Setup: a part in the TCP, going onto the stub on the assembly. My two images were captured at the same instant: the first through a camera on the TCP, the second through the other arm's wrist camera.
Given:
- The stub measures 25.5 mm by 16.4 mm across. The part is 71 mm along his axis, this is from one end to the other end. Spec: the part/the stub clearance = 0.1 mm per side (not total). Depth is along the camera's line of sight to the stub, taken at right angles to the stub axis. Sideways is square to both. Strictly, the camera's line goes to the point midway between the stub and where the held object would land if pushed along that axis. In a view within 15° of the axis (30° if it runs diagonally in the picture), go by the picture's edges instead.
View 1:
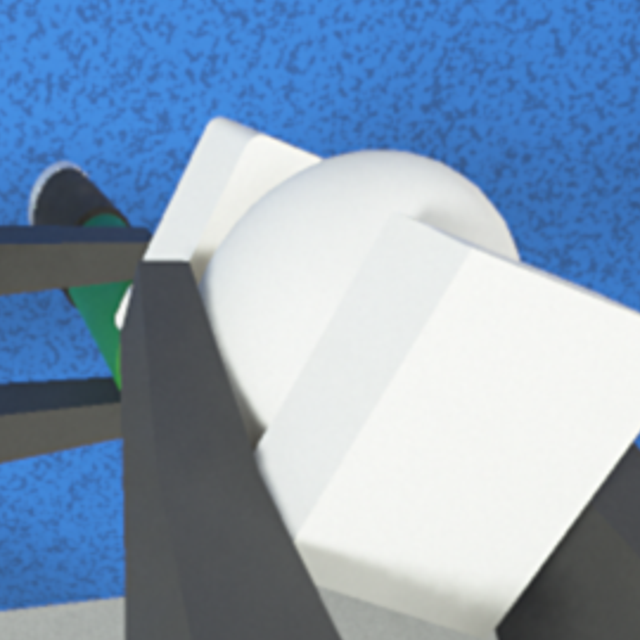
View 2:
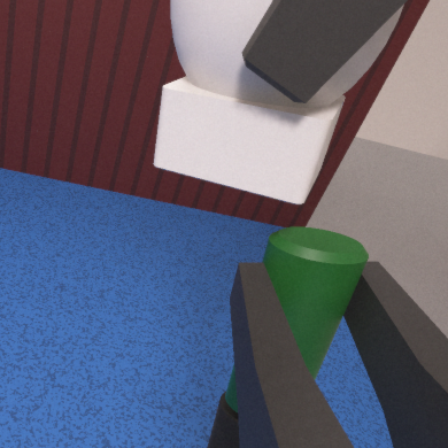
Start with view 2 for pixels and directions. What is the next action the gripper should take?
Twist the part 13° anticlockwise, as seen from its tail end. Shift the part 24.4 mm to the right. Then slide it straight on.
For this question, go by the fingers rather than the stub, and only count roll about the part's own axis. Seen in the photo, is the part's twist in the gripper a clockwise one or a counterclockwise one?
It's a clockwise twist.
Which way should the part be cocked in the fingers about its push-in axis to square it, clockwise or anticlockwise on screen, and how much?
anticlockwise, 20°
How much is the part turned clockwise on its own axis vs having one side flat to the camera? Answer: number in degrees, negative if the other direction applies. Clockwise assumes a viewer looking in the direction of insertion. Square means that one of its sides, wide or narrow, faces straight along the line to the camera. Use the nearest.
+12
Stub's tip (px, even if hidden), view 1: (163, 355)
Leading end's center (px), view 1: (236, 253)
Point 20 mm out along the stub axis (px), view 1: (192, 397)
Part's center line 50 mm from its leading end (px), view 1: (376, 373)
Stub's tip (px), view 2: (320, 239)
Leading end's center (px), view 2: (238, 167)
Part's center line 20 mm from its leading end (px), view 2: (258, 84)
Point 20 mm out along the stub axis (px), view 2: (346, 165)
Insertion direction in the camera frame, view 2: [-0.05, 0.80, 0.59]
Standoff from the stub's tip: 14.7 mm
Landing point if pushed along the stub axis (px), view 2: (228, 218)
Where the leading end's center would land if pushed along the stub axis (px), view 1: (210, 232)
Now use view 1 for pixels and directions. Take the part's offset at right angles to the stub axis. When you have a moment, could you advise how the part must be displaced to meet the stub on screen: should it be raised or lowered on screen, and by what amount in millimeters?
Lowered, 23.5 mm
